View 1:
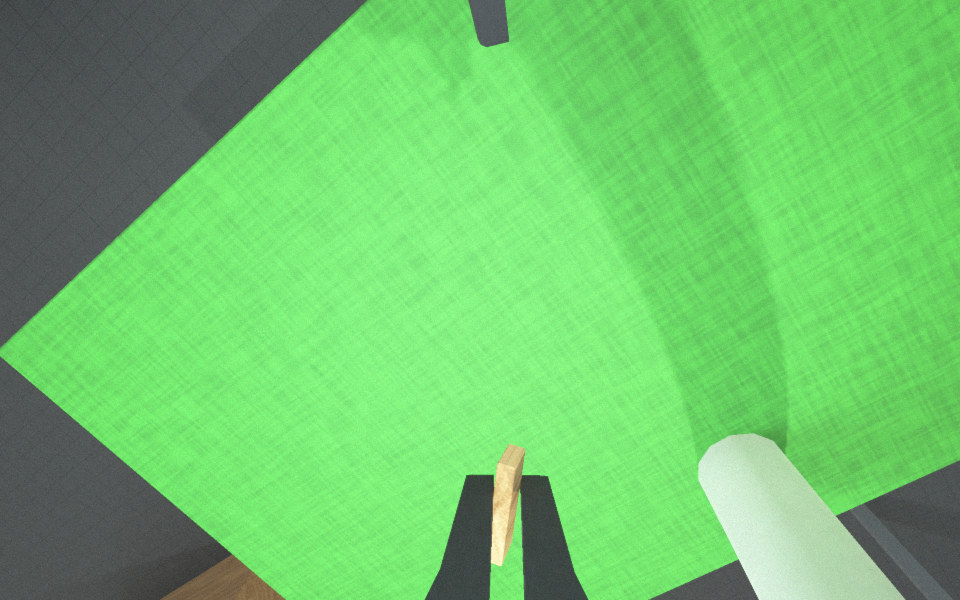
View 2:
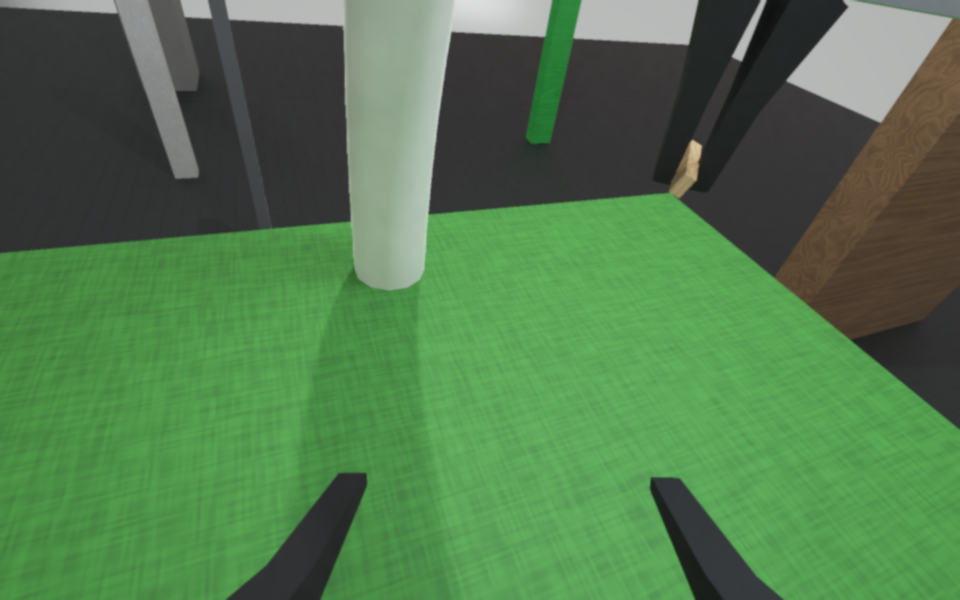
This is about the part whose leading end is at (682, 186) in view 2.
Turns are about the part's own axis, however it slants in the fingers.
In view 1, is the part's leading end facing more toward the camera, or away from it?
Toward

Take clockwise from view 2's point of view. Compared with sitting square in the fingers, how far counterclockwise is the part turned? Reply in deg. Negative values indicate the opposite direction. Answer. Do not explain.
-18
